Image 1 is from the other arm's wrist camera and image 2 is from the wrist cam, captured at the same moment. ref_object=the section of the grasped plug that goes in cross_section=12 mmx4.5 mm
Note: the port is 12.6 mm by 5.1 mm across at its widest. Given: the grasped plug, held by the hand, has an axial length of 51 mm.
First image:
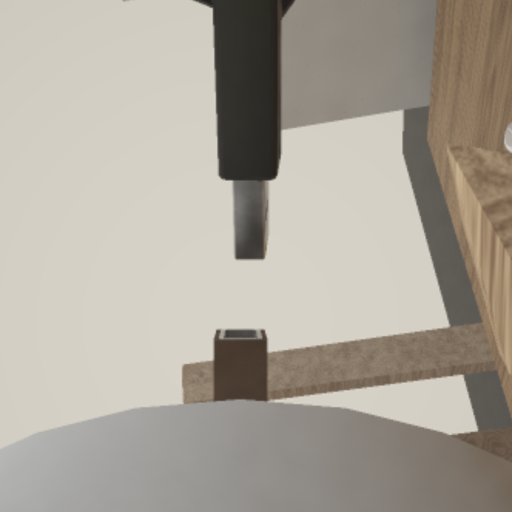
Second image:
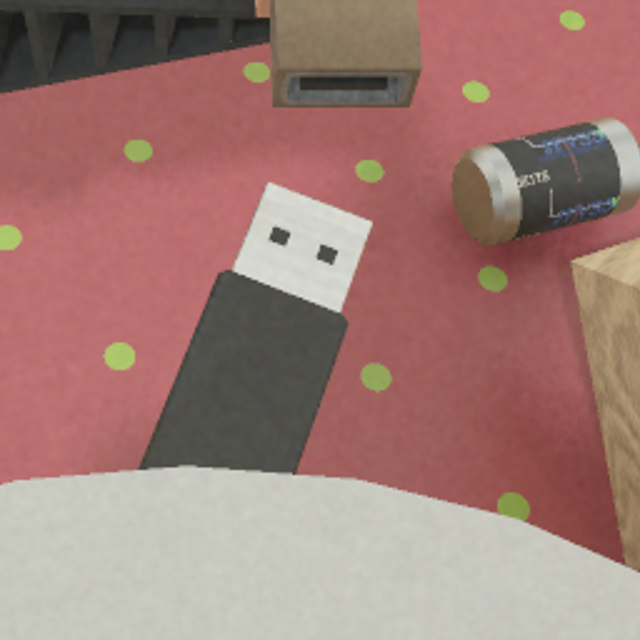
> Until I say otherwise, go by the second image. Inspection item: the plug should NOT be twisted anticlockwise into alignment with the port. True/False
False
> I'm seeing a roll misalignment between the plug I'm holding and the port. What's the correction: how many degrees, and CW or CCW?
5.4° CCW
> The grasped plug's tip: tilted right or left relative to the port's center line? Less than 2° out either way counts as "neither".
Right
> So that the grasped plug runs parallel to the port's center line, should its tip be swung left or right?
Left
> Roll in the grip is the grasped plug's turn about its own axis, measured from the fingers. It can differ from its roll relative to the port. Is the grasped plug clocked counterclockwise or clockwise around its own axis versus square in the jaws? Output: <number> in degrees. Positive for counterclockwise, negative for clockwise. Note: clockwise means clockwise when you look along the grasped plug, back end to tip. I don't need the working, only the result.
-5.6
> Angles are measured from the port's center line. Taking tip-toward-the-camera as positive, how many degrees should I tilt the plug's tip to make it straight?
4.3 degrees
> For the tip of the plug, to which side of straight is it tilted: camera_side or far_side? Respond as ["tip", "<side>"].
["tip", "far_side"]
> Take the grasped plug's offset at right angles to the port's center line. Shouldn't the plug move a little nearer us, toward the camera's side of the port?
Yes
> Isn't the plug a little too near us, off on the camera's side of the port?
No
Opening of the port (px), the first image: (240, 334)
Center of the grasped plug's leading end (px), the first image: (252, 245)
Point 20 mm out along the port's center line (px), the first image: (240, 206)
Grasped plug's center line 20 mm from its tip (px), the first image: (250, 111)
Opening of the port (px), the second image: (345, 88)
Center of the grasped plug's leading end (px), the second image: (316, 209)
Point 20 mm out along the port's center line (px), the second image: (355, 254)
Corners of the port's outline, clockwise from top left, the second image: (289, 76), (406, 75), (398, 100), (286, 101)
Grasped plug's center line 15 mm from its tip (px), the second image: (270, 330)
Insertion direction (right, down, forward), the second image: [0.00, -0.93, 0.36]
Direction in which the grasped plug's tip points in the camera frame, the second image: [0.36, -0.86, 0.36]
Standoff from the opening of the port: 13.9 mm
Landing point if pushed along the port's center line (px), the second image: (311, 97)
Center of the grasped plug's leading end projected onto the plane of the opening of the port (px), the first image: (252, 336)
